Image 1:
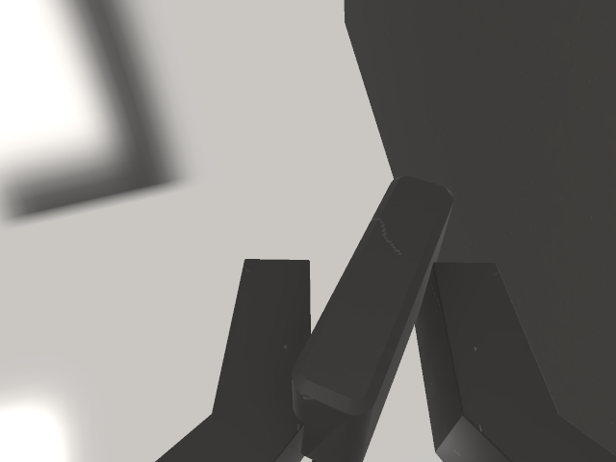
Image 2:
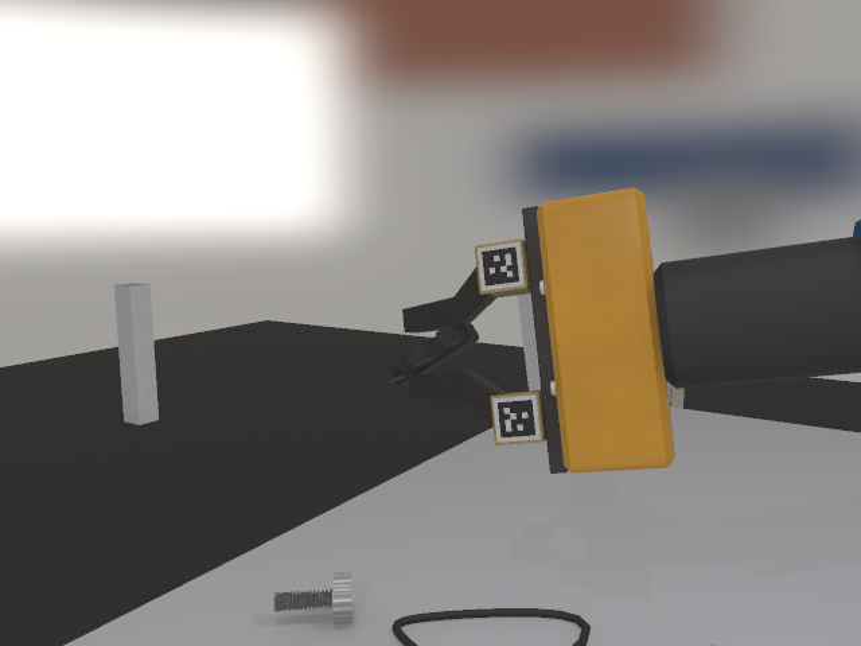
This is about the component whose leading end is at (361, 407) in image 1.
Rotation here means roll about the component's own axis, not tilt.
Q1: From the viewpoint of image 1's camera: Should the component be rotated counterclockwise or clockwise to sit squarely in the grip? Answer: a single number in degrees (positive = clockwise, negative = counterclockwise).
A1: -25
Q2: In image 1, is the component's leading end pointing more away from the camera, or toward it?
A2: away
